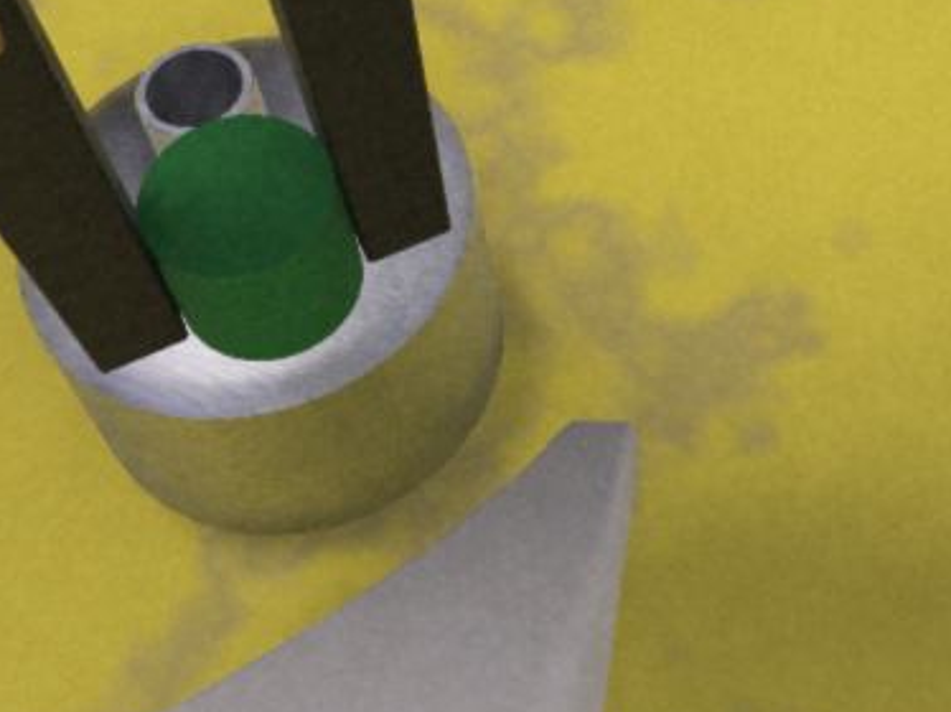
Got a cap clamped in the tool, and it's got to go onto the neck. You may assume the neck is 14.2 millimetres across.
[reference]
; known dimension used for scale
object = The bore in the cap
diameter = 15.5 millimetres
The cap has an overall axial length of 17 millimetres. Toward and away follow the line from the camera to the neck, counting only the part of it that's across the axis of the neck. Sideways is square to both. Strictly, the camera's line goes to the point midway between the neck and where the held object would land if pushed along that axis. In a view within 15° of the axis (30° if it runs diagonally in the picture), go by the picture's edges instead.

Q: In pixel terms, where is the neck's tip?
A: [194, 87]

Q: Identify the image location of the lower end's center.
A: [272, 282]

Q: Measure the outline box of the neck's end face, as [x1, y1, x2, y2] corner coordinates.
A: [134, 41, 253, 136]

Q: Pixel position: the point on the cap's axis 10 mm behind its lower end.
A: [250, 230]

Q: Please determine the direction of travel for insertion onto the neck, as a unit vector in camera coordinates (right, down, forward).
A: [0.04, 0.55, 0.83]

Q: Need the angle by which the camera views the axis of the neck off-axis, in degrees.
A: 41

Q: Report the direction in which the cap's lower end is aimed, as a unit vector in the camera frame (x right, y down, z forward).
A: [0.04, 0.55, 0.83]

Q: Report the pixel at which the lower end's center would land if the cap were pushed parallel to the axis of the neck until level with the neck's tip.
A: [287, 319]

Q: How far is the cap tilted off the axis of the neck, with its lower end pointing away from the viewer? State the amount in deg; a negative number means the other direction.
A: 0

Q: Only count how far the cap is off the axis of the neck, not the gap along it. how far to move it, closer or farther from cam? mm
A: farther, 35.4 mm

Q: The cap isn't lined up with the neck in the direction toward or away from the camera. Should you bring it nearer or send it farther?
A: Farther

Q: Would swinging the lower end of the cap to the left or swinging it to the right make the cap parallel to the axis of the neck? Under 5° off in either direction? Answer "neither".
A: neither

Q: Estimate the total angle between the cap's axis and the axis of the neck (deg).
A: 0
